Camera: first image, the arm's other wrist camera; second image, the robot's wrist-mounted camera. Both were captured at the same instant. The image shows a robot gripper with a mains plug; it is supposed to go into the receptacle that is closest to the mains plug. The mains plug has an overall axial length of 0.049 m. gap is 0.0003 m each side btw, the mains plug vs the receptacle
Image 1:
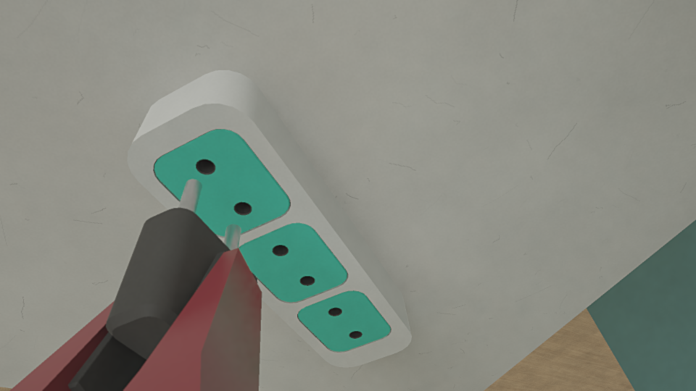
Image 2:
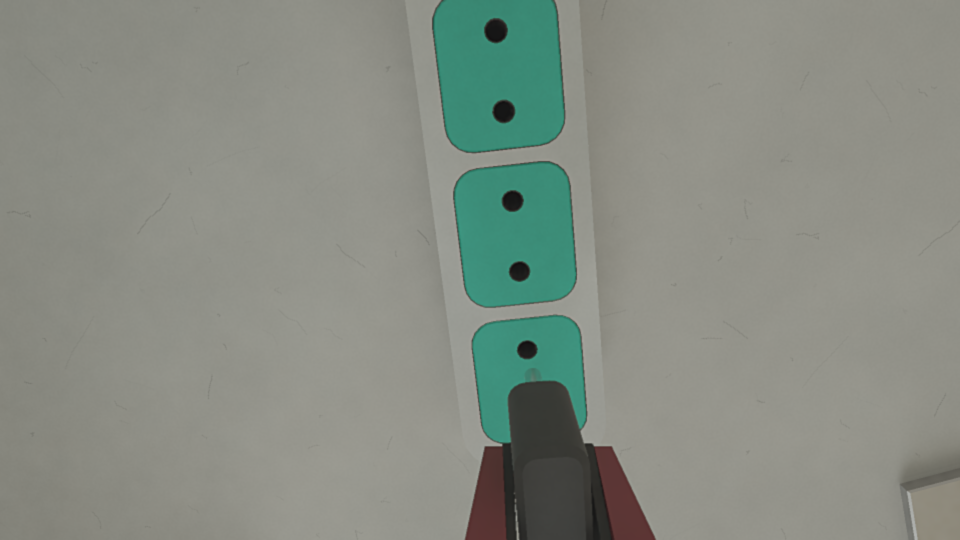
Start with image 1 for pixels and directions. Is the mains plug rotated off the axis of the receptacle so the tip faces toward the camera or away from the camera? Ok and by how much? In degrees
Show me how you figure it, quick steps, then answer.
Tip at [214, 207]
20 mm back along its center line: [203, 258]
If it were straight, that would be at [203, 258]
The difference has a component of 0.0 px toward the camera
At about 2.69 px/mm, that's 0.0 / 2.69 = 0.0 mm
Its rear end leans asin(0.0 / 20) = 0° that way
Answer: 0°
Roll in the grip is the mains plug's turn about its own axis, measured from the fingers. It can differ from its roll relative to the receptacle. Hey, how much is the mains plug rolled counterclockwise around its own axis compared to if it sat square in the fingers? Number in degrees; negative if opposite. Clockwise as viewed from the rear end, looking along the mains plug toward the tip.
5
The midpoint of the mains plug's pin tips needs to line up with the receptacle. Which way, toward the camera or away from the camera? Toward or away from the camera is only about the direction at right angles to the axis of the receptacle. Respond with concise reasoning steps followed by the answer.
Image 1: tip at [214, 207], receptacle at [225, 188]
Image 2: tip at [534, 407], receptacle at [530, 381]
Let g be the gap along the axis, d the offset away from image 1's camera, and s the offset to the right in image 1
s ≈ -1.8 mm
In image 1 it looks 5.8 mm out along the axis: 0.63 g + 0.77 d + 0.01 s = 5.8
In image 2 it looks 7.0 mm out along the axis: 0.44 g - 0.59 d - 0.68 s = 7.0
Solving: g = 11.1 mm, d = -1.5 mm
Answer: away
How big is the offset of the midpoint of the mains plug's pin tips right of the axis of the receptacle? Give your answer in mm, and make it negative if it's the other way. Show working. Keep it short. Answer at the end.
Tip at [214, 207], receptacle at [225, 188]
Gap along the axis ≈ 11.1 mm
Pushed straight in, it lands at [220, 183]
Its miss has a component of 5.9 px left
Scale that way ≈ 3.37 px/mm
Offset = 5.9 / 3.37 = 1.8 mm
Answer: -1.8
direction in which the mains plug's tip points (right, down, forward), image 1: [-0.08, -0.63, 0.77]
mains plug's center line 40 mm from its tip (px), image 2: [551, 501]
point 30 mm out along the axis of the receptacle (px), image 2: [540, 437]
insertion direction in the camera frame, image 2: [0.00, -0.27, 0.96]
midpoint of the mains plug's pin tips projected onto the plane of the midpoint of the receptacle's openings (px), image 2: [531, 388]
